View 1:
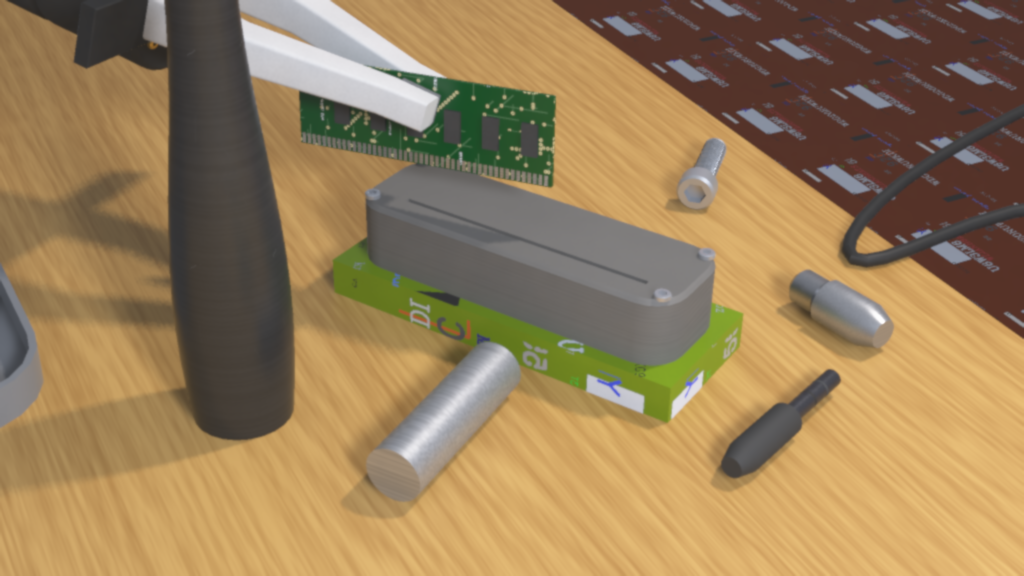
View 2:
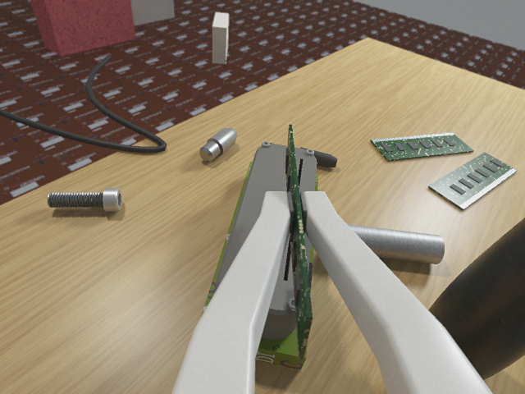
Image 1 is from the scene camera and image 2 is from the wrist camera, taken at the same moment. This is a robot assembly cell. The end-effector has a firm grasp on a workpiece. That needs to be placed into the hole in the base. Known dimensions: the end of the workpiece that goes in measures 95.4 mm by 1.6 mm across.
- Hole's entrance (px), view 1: [522, 239]
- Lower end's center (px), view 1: [423, 163]
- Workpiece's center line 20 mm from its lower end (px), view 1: [422, 108]
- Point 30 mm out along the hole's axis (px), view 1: [523, 159]
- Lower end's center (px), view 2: [292, 246]
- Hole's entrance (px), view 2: [295, 208]
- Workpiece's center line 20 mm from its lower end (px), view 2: [295, 216]
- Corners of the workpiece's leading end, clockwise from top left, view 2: [285, 177], [288, 177], [302, 352], [298, 352]
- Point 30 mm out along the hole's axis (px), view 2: [305, 166]
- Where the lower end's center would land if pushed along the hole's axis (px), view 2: [286, 267]
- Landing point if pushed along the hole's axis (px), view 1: [424, 205]
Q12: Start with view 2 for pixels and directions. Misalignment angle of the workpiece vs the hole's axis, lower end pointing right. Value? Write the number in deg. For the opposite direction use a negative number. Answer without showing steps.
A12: 5
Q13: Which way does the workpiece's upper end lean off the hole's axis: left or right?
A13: Left
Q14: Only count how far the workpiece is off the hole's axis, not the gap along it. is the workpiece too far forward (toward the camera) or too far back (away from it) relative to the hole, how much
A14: too far forward, 41 mm
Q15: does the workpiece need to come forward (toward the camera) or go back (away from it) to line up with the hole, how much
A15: back, 41 mm
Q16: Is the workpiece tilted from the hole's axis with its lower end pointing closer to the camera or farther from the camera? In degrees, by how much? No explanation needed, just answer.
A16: 4° farther
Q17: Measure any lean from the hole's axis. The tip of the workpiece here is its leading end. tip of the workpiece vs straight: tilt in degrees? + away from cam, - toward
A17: +4°
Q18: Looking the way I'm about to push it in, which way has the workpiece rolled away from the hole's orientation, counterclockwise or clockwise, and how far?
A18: Counterclockwise, 9°.
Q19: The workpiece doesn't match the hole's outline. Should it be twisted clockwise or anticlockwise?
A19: clockwise
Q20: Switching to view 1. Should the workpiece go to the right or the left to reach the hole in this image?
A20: The right
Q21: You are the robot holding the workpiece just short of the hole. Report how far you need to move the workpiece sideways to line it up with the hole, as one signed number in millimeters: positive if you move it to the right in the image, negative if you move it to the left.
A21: +33 mm
